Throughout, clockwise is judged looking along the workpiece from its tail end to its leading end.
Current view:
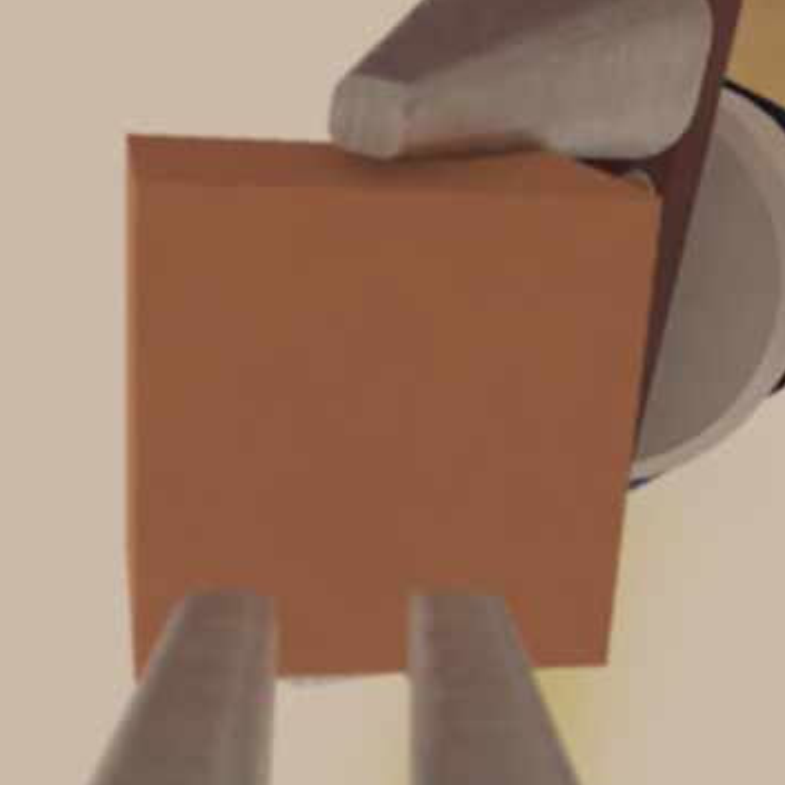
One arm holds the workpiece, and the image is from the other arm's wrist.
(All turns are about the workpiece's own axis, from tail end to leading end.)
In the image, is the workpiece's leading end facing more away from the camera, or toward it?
Toward

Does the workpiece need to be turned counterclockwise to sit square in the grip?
Yes
